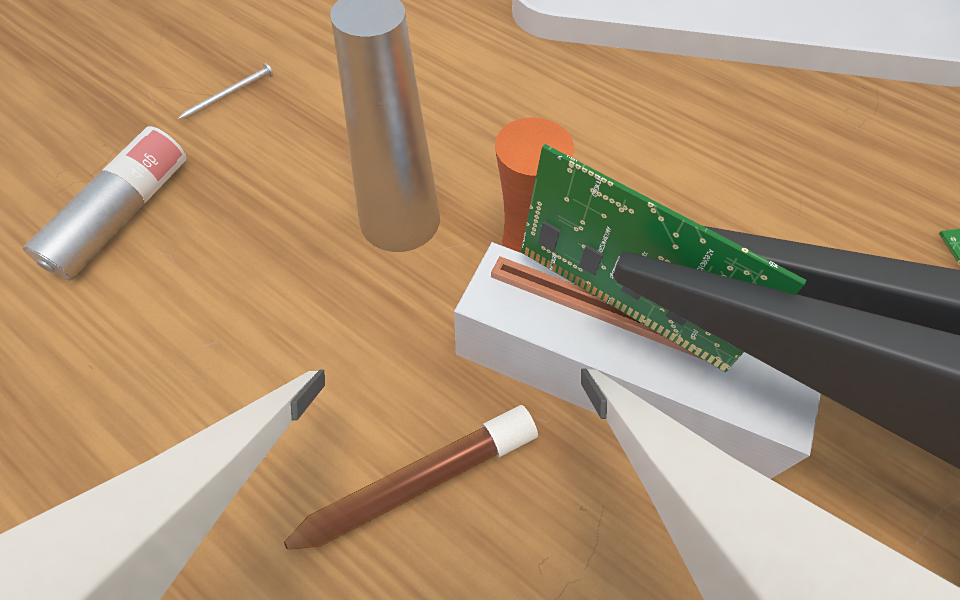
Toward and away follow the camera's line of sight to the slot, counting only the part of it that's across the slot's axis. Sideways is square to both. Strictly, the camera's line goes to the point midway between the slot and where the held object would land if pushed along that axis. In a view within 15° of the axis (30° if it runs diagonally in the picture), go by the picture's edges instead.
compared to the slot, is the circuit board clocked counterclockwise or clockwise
clockwise
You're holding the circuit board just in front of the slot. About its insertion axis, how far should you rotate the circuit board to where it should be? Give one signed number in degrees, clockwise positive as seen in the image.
-11°
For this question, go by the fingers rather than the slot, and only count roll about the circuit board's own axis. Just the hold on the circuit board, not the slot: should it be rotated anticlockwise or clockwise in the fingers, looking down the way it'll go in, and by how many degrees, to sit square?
Anticlockwise, 11°
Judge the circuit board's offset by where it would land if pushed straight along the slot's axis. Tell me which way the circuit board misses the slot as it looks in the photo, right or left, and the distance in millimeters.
Right, 2.9 millimeters
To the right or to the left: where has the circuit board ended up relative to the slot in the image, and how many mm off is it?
To the right, 2.9 mm
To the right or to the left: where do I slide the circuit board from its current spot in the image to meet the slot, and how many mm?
To the left, 2.9 mm
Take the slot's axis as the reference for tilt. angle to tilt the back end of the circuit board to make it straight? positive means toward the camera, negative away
+4°
